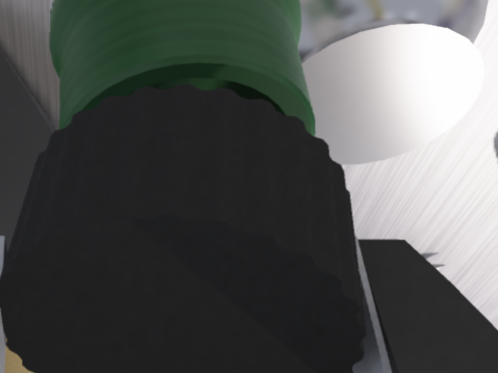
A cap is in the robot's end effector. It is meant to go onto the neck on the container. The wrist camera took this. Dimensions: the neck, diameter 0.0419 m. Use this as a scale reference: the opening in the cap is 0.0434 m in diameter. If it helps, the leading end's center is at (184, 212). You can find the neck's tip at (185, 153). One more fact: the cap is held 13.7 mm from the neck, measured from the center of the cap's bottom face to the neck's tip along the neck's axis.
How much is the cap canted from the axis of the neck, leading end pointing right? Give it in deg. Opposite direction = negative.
8.0
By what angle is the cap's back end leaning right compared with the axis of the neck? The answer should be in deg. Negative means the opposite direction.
-8.0
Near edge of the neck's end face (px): (176, 64)
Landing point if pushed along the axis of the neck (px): (177, 143)
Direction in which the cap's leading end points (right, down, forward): [0.17, -0.72, 0.67]
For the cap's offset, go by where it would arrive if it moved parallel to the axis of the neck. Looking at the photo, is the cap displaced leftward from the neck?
Yes
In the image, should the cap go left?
No
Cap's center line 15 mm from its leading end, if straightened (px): (192, 300)
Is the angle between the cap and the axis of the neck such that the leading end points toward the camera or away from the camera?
Away
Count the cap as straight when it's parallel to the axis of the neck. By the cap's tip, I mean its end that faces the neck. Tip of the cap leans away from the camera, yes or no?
Yes
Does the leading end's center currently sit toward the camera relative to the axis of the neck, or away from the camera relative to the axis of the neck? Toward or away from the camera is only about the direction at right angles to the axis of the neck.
Toward
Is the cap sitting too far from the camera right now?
No
